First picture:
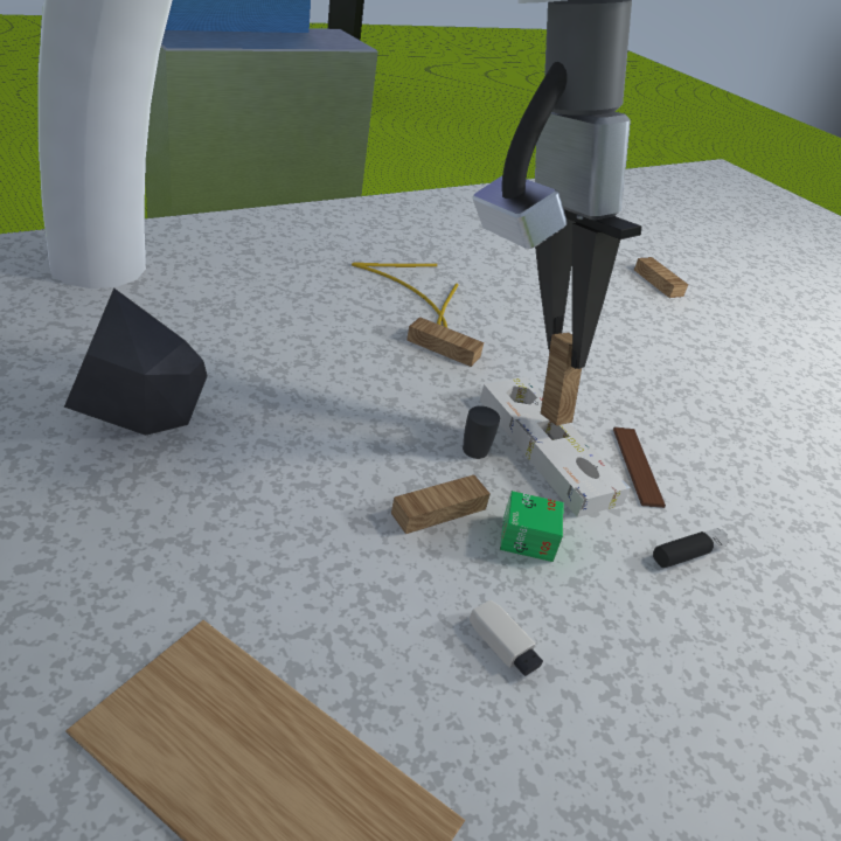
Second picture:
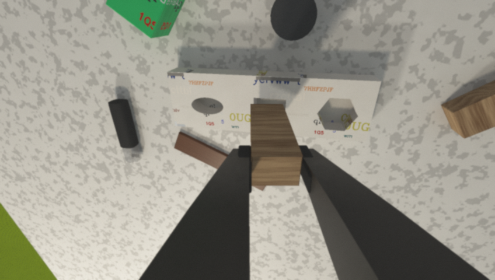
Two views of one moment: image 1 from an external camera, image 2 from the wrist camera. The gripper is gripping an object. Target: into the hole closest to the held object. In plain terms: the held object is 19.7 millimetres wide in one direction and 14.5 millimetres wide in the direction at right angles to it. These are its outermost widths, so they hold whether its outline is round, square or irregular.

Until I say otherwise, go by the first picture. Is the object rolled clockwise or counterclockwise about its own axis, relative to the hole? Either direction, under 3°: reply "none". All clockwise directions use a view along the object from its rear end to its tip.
none

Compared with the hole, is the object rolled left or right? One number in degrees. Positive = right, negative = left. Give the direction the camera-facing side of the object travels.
0.0

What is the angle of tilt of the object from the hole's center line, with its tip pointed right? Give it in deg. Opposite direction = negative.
+8.0

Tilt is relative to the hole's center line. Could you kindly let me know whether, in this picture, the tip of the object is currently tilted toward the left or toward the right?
The tip is tilted toward the right.

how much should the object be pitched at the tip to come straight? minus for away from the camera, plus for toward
-7.8°
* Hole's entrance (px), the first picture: (553, 429)
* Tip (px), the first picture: (556, 418)
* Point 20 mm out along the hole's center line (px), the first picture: (560, 407)
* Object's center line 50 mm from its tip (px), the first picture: (566, 354)
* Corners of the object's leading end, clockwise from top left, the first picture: (540, 414), (556, 410), (572, 422), (556, 426)
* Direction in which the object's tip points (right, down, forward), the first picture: [-0.06, 0.88, 0.47]
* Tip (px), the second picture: (266, 114)
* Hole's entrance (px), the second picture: (269, 110)
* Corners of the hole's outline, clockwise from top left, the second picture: (253, 97), (286, 99), (284, 122), (253, 120)
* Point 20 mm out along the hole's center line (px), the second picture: (265, 122)
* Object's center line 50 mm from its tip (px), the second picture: (273, 156)
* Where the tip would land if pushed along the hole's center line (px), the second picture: (268, 108)
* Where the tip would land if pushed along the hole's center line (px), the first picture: (552, 430)

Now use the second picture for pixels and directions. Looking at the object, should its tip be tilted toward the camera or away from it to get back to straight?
toward

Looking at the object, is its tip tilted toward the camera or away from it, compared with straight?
away
